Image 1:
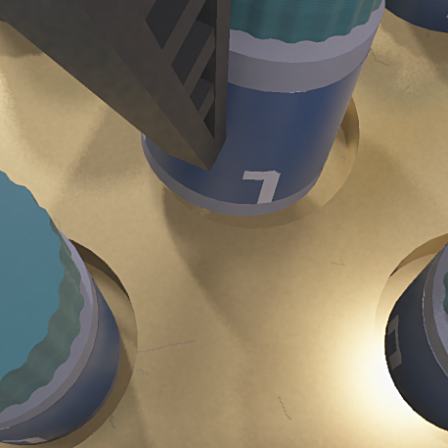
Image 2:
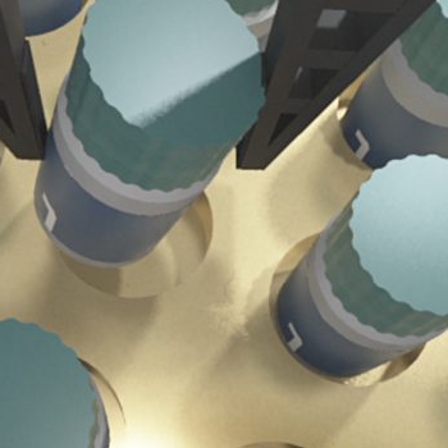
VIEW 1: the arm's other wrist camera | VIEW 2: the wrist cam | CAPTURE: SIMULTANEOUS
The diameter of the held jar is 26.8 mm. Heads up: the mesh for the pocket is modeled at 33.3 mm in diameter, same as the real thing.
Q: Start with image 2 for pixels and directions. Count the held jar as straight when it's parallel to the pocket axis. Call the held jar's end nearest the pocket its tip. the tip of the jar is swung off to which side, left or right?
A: left
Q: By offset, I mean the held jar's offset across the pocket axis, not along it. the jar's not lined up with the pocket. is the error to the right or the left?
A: to the left
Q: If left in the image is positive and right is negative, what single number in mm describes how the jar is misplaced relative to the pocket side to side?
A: +6.6 mm
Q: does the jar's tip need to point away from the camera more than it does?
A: no
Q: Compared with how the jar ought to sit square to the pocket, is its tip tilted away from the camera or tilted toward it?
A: Away from the camera
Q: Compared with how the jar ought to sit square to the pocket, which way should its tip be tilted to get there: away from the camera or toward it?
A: Toward it
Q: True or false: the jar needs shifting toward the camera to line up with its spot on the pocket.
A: True
